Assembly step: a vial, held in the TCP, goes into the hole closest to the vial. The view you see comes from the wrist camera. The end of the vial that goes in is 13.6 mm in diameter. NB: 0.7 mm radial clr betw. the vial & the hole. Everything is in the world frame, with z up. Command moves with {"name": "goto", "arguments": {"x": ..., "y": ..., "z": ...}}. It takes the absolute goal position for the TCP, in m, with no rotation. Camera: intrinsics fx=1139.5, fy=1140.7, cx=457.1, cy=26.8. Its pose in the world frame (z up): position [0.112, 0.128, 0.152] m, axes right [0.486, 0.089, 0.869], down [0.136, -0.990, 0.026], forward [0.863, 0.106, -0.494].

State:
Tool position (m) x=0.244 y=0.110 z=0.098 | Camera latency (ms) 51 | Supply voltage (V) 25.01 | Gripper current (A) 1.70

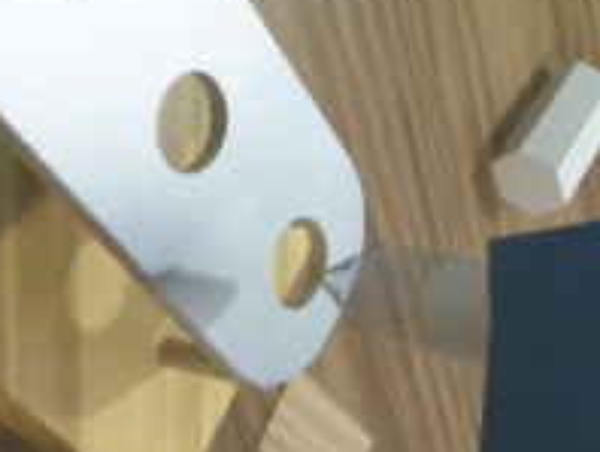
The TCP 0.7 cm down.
{"name": "goto", "arguments": {"x": 0.244, "y": 0.110, "z": 0.091}}

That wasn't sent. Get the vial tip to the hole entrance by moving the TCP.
{"name": "goto", "arguments": {"x": 0.251, "y": 0.111, "z": 0.087}}
